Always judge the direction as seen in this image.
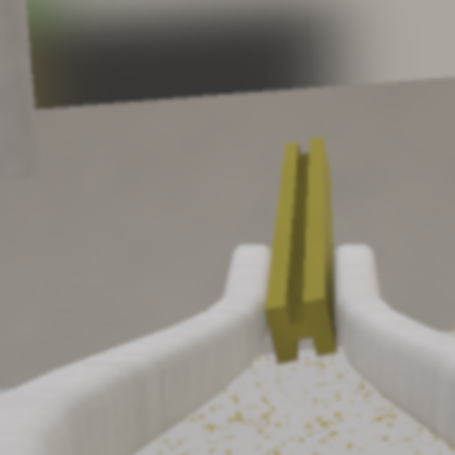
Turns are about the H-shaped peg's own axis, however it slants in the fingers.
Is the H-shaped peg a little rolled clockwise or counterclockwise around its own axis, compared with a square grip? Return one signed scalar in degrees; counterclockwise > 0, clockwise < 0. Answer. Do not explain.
12

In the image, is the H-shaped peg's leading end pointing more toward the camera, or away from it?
Away
